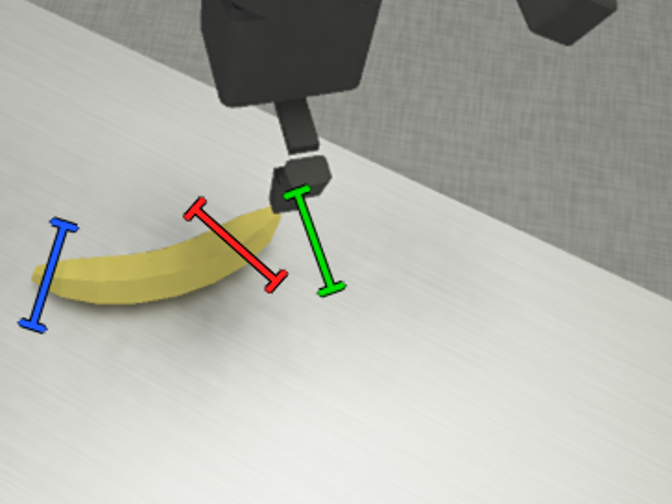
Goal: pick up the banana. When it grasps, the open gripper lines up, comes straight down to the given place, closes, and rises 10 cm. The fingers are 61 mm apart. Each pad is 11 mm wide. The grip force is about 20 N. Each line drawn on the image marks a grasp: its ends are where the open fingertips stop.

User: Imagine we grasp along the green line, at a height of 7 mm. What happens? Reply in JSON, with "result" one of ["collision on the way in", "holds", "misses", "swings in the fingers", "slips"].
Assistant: {"result": "misses"}
